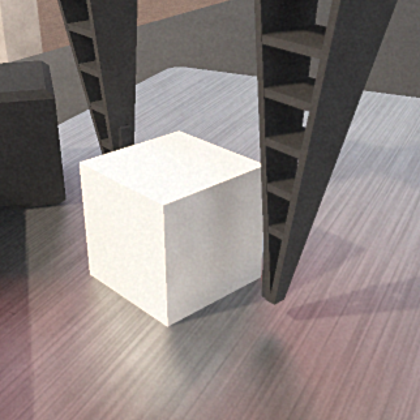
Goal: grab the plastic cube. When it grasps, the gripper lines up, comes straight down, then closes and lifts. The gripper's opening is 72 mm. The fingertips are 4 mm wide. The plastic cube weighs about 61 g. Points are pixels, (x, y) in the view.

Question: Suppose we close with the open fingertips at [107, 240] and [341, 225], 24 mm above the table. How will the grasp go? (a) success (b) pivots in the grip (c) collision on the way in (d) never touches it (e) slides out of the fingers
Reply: e
